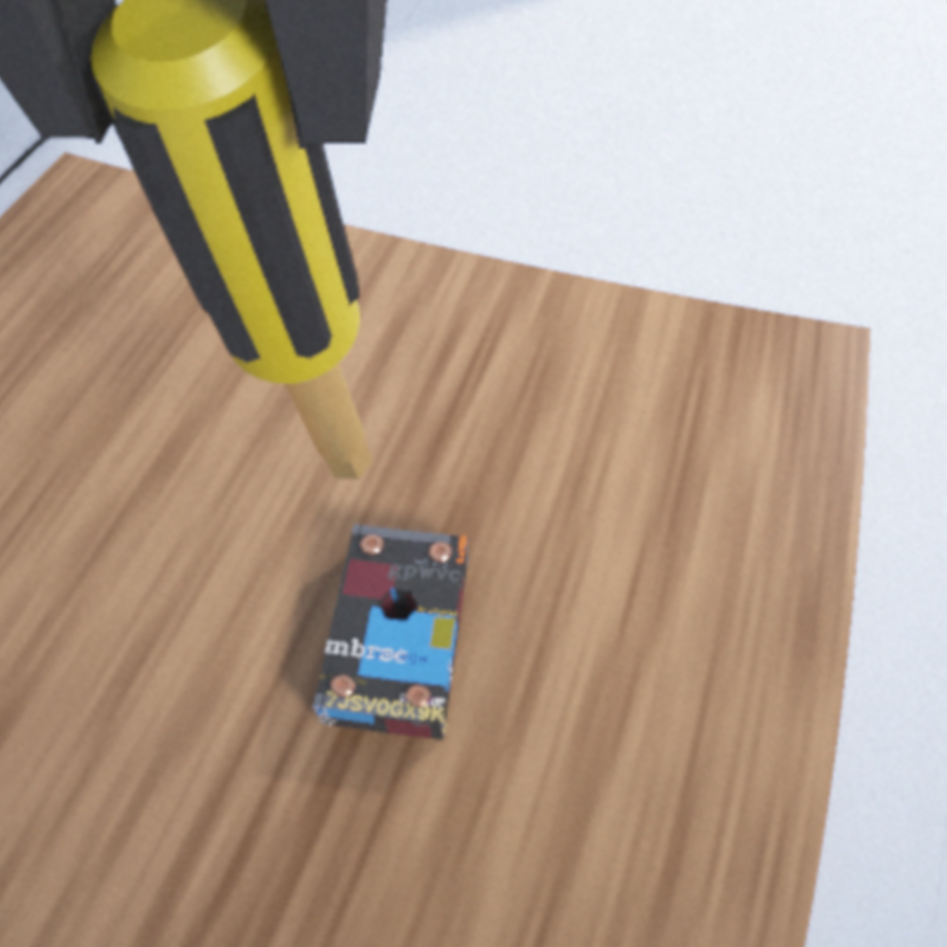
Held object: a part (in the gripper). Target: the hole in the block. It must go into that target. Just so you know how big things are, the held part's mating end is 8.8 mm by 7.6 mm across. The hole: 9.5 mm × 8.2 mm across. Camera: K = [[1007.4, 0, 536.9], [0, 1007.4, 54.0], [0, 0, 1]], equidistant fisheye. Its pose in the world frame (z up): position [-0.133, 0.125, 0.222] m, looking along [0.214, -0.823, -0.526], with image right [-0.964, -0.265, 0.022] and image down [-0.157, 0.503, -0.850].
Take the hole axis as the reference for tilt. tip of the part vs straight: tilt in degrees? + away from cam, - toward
+13°

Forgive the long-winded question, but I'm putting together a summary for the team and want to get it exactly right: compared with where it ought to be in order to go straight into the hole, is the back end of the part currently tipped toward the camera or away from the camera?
Toward

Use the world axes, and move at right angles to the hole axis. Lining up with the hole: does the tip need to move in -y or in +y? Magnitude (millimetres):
-y, 2.4 mm

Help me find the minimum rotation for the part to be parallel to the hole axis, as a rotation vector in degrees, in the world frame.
[13, 2, 0]

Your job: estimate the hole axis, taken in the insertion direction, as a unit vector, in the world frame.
[0.00, 0.00, -1.00]

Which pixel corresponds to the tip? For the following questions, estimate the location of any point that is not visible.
[349, 460]

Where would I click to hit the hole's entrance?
[398, 605]

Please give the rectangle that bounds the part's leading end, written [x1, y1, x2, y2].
[329, 443, 368, 477]

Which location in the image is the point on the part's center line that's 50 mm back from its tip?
[292, 326]

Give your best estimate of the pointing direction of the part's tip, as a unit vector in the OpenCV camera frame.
[0.00, 0.70, 0.71]

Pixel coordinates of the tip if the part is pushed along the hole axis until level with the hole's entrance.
[380, 609]

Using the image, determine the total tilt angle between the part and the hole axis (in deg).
14 degrees
